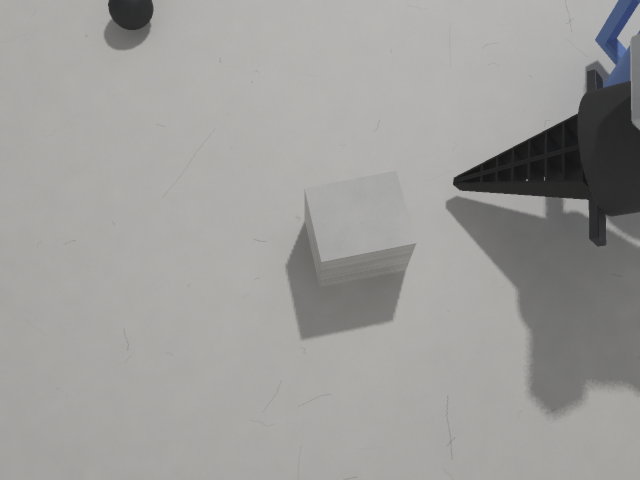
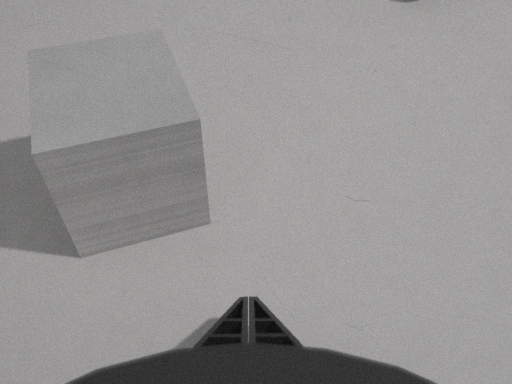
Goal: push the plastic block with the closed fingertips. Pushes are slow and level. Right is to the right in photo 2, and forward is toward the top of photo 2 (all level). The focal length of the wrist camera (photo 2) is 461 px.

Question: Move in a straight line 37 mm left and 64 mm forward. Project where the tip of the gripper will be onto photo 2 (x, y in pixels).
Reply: [162, 171]

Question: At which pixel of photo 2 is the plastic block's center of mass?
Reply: [122, 140]

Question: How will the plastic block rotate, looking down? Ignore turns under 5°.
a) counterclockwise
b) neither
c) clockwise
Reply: a
